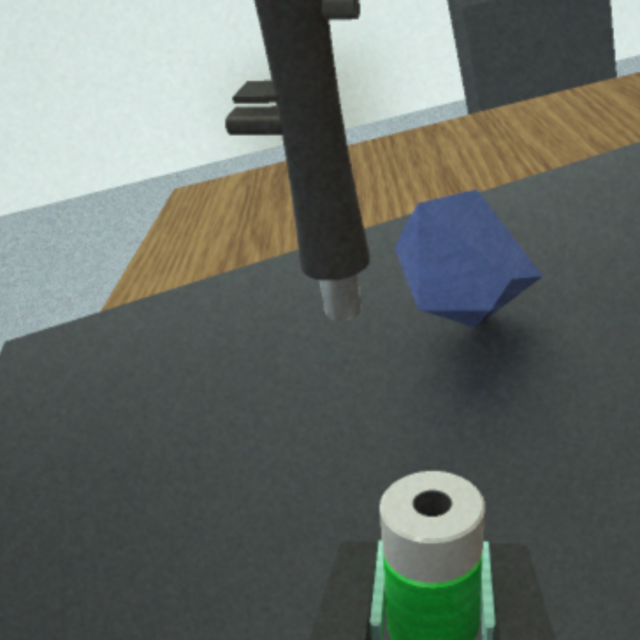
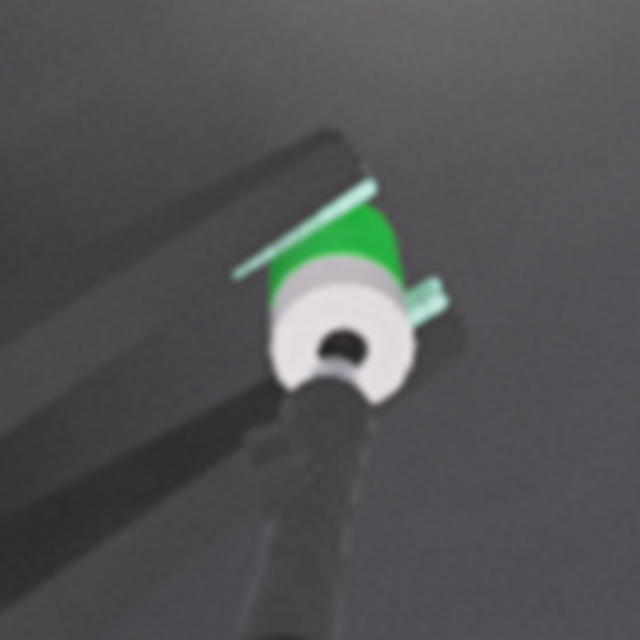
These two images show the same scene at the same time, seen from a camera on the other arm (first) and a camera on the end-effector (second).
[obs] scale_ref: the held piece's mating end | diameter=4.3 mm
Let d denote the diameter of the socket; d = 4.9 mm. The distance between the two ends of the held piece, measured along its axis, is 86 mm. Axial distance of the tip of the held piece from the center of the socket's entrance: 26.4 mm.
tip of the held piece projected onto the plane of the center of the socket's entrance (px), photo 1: [357, 484]
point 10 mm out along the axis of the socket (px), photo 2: [348, 398]
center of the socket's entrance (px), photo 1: [432, 503]
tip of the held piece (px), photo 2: [334, 379]

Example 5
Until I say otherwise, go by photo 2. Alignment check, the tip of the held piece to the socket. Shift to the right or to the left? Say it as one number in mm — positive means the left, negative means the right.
-1.0

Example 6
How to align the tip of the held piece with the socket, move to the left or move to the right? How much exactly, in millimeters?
right, 1.0 mm

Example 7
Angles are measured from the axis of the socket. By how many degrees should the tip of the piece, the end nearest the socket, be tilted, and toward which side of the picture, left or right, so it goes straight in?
7° to the left

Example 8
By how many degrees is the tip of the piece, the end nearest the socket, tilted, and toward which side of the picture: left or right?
7° to the right
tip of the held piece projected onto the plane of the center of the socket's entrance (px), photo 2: [321, 253]

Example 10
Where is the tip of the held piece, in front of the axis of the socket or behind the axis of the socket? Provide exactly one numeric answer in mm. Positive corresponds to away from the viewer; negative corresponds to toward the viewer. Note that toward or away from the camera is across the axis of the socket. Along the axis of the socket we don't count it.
-10.6
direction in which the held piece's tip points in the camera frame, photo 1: [0.07, 0.76, 0.65]
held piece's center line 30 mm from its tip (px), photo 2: [299, 575]
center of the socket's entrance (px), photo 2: [342, 350]
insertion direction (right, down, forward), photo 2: [0.02, -0.47, 0.88]
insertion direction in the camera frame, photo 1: [0.01, 0.83, 0.56]
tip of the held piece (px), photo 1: [343, 310]
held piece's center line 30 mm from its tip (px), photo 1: [296, 34]
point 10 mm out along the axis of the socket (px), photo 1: [431, 442]
